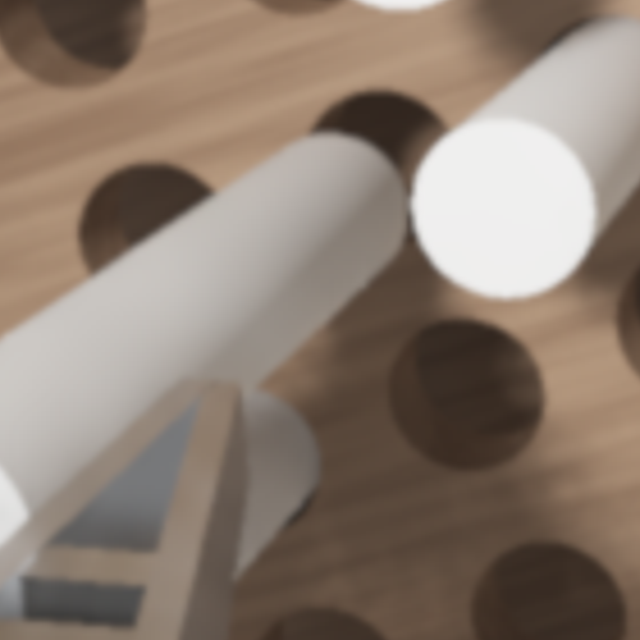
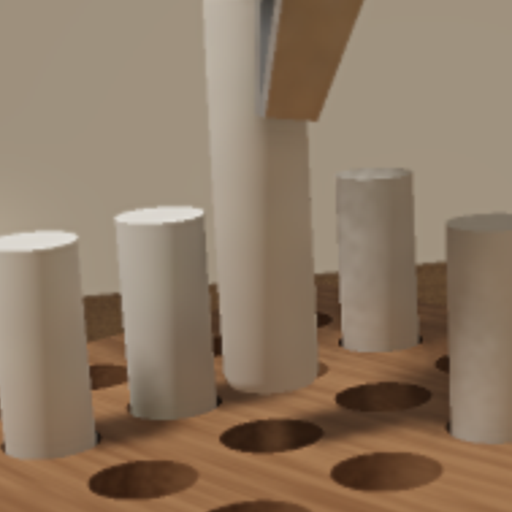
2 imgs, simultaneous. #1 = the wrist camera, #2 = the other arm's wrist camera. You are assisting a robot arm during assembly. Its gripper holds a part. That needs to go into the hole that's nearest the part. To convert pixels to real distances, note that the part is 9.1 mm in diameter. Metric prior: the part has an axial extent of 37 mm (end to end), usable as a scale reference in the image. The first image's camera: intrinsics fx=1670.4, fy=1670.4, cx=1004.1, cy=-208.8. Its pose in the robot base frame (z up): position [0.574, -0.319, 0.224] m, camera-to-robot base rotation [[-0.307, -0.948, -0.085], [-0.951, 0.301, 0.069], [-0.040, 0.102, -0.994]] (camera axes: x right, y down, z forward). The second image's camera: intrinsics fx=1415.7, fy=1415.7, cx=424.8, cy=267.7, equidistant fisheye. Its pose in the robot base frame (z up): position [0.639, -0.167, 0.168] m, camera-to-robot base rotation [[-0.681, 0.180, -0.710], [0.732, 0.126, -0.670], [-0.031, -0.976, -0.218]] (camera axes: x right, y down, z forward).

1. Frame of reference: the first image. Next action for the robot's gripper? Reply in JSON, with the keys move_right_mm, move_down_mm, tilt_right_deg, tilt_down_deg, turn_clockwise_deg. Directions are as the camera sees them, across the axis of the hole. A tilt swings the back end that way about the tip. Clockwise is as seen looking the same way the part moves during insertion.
{"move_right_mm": 0.3, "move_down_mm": -0.3, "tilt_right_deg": 0, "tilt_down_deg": 0, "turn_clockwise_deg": 0}
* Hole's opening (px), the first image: (382, 168)
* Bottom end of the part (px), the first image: (339, 203)
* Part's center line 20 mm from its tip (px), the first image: (156, 349)
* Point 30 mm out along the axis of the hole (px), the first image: (110, 384)
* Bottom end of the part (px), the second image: (272, 380)
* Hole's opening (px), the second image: (271, 435)
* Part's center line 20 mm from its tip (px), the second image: (260, 174)
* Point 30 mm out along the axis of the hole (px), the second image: (253, 128)
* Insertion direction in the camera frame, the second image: [0.03, 0.98, 0.22]
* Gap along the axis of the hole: 6 mm
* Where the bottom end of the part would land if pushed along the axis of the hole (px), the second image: (275, 435)
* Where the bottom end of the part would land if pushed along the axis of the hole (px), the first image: (377, 172)
